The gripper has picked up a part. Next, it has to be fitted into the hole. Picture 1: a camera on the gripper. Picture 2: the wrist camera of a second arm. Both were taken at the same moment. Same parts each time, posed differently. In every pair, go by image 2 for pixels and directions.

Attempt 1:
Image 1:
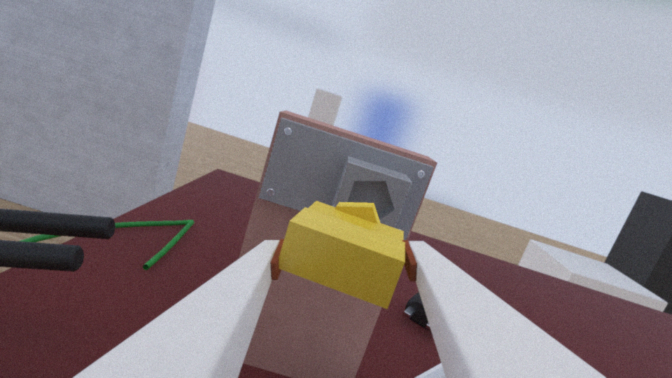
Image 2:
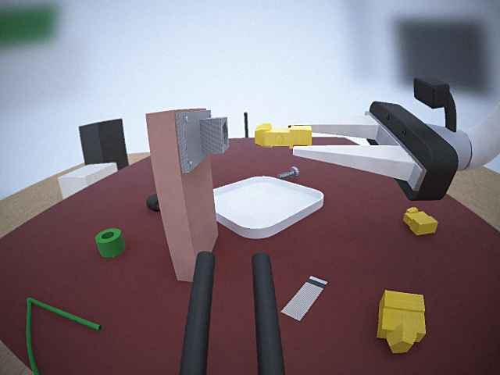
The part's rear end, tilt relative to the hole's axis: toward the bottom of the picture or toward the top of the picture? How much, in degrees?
down, 1°

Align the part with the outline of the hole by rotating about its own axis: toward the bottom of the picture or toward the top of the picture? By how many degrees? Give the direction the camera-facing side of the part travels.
up, 1°

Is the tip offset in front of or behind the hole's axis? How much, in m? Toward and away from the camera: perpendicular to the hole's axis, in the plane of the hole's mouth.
in front, 0.0056 m

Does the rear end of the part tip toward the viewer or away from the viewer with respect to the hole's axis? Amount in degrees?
toward, 9°

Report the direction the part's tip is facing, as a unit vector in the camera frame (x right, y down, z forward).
[-0.96, -0.04, 0.27]

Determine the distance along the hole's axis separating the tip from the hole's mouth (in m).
0.0297 m

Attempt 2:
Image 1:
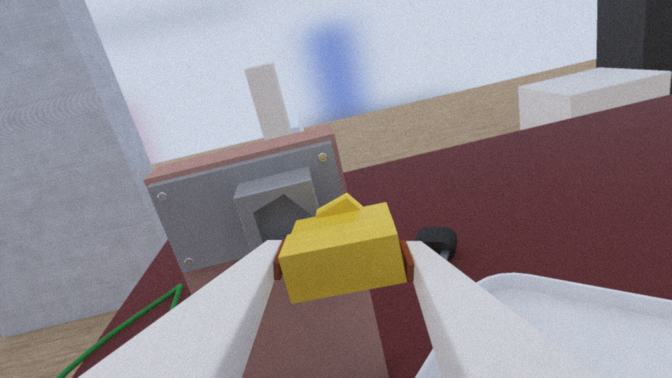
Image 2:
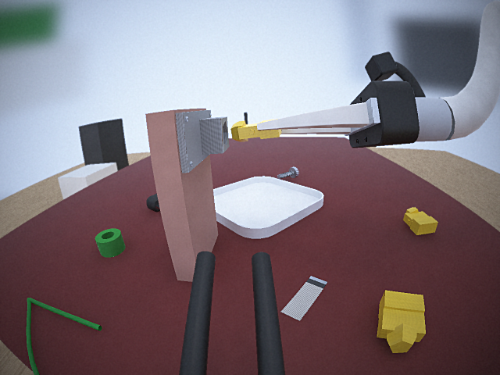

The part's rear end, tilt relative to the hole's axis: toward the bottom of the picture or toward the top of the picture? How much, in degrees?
up, 5°

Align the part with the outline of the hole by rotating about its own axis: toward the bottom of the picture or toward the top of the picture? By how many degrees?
0°

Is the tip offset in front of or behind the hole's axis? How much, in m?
behind, 0.0263 m

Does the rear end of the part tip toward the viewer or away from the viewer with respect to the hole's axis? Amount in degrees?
toward, 8°

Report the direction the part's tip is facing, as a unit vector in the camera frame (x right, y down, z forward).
[-0.96, 0.07, 0.28]

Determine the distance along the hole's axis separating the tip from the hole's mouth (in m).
0.0035 m
